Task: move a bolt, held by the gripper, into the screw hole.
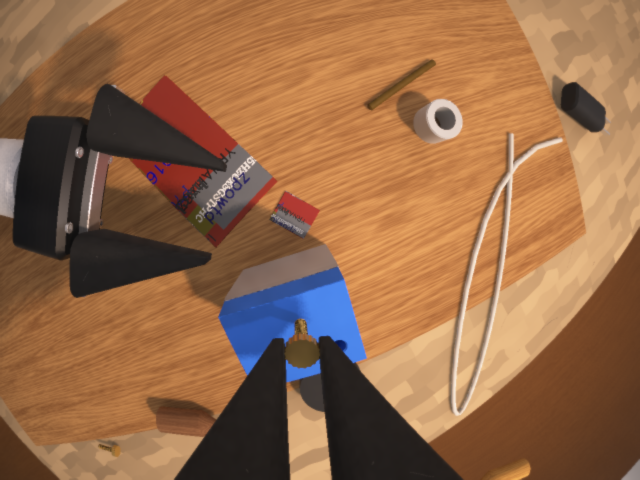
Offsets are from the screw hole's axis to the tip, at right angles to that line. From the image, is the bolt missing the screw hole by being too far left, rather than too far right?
Yes
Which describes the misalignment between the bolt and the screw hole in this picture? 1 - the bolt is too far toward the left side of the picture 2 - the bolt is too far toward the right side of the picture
1
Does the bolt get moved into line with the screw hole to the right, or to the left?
right
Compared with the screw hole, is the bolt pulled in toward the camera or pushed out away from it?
Pulled in
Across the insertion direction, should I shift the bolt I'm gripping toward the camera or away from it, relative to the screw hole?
I should shift it away from the camera.
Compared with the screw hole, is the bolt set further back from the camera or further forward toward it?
Further forward
